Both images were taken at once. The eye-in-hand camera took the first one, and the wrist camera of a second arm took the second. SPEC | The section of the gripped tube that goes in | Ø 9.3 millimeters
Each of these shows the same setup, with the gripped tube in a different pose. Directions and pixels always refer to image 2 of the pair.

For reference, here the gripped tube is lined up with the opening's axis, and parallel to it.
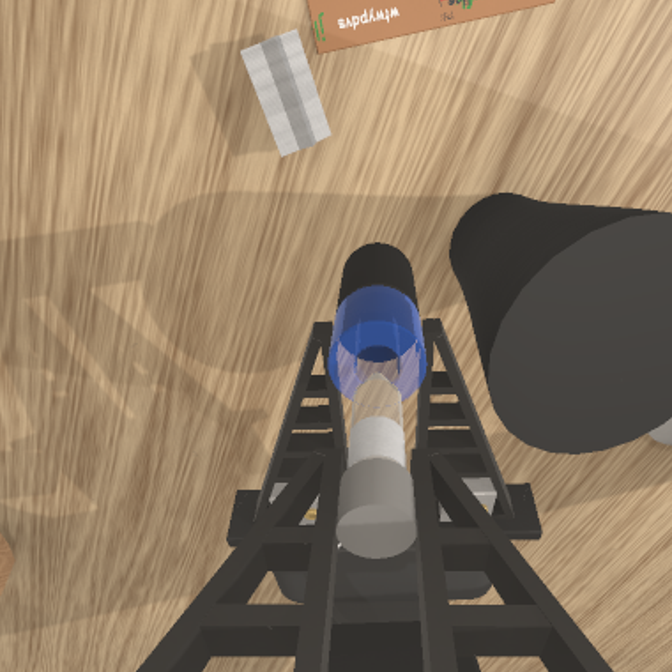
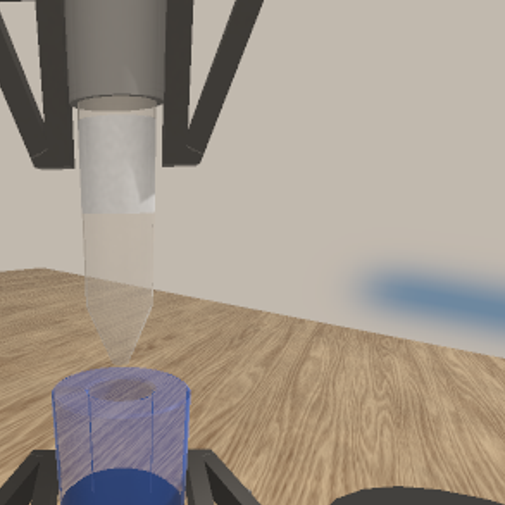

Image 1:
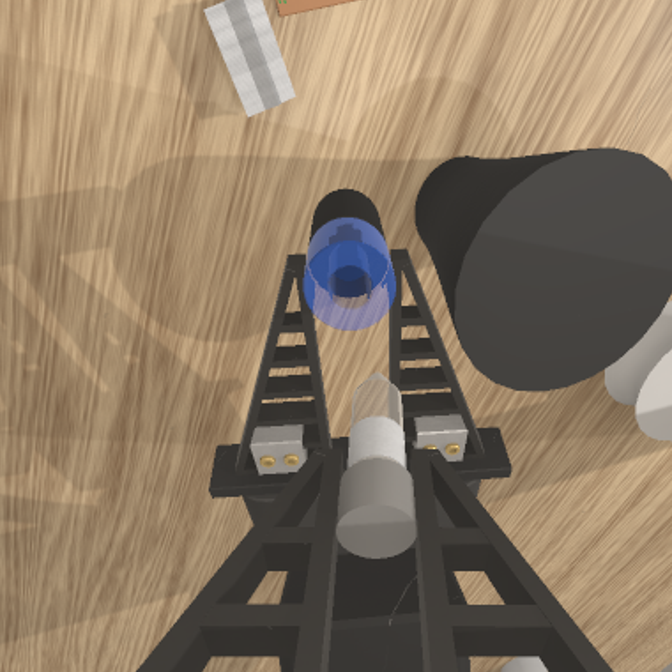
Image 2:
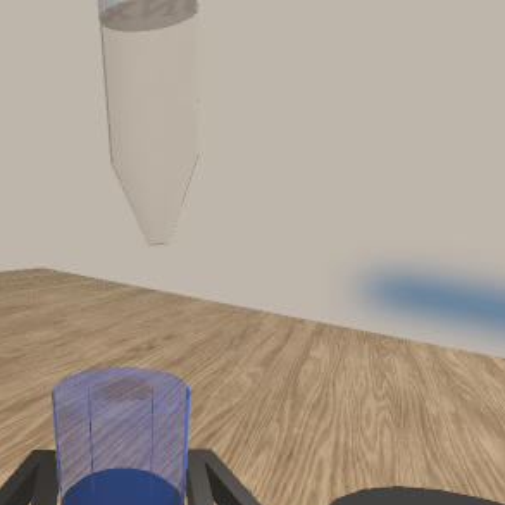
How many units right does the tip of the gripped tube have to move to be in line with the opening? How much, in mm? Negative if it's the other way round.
-4.8

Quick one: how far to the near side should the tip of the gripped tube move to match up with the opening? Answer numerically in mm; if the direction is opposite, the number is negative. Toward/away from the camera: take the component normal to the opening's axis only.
-10.5

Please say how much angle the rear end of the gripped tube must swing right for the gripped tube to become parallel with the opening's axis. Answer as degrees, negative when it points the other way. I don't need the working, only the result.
4
